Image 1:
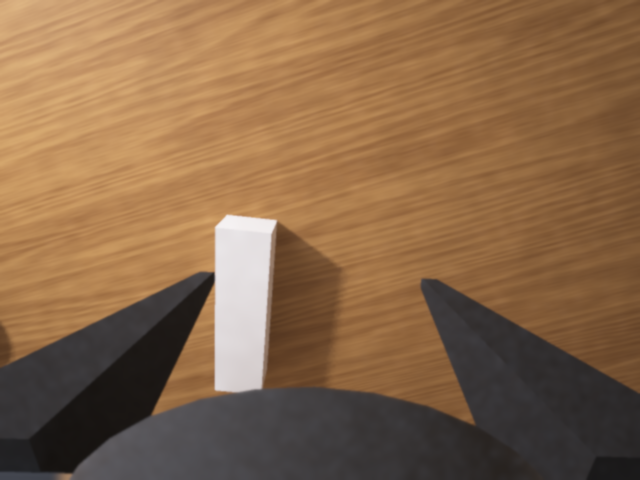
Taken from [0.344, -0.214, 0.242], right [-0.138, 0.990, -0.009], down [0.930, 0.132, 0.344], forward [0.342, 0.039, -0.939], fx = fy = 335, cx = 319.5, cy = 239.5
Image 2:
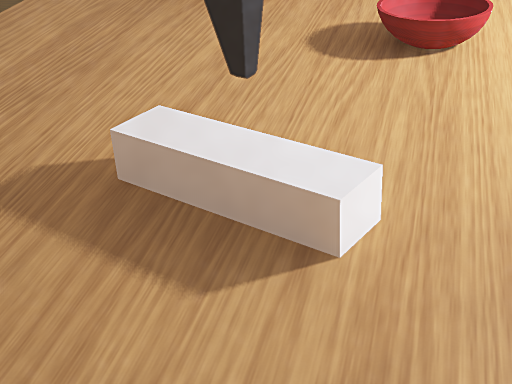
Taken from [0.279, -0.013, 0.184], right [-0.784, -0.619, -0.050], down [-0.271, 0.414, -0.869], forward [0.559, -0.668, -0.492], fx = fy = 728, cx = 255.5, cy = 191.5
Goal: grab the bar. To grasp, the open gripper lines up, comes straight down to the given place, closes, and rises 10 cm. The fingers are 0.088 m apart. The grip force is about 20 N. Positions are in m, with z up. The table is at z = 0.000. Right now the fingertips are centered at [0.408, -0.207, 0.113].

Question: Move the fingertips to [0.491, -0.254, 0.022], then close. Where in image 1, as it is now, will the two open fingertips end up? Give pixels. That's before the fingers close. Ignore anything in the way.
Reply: [185, 312] and [301, 315]

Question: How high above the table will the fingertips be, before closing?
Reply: 0.022 m

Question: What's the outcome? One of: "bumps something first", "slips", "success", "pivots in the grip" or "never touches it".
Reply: success

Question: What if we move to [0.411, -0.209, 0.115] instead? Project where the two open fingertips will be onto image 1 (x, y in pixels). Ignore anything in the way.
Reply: [208, 282] and [415, 288]

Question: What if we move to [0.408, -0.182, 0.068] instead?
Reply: [283, 245] and [441, 250]
